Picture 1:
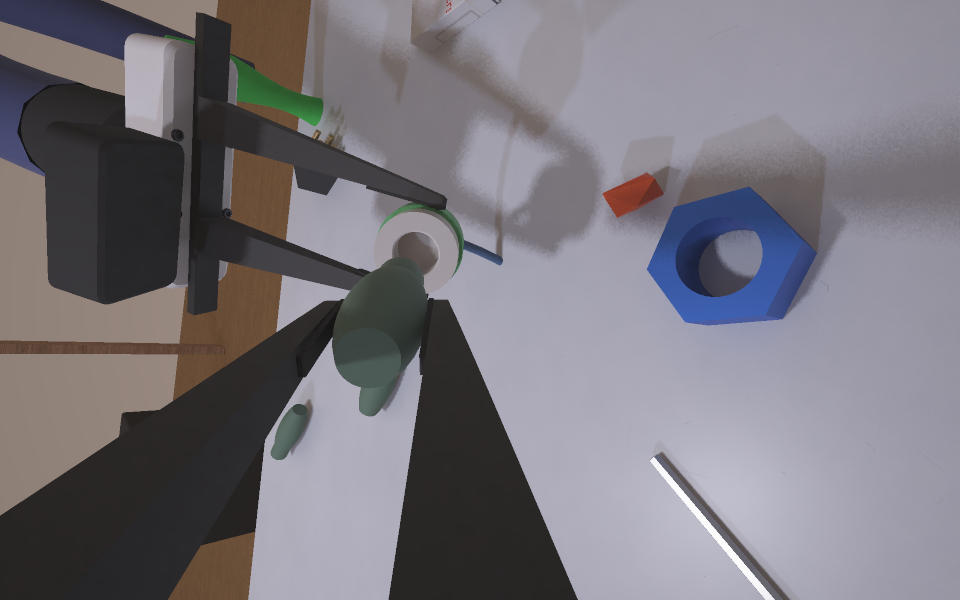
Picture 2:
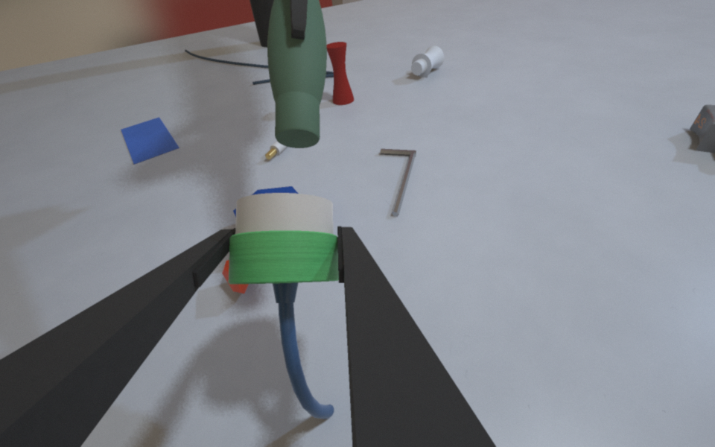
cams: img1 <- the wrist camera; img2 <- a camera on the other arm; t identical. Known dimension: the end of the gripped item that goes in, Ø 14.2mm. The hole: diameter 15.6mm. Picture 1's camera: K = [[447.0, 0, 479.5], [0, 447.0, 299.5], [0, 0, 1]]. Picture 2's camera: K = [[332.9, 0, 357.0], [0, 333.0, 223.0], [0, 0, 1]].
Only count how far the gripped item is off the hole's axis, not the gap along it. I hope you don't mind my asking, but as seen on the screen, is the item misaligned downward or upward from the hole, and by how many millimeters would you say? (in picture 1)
Downward, 3.4 mm
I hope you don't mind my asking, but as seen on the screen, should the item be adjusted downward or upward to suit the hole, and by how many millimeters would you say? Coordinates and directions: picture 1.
Upward, 3.4 mm
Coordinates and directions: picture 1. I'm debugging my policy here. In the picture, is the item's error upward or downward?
Downward
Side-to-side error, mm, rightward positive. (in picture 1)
-2.1 mm
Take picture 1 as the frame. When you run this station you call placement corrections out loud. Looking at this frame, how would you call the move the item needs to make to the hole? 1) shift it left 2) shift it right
2
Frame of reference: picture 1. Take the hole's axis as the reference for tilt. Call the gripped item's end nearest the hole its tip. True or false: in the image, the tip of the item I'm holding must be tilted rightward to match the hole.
True
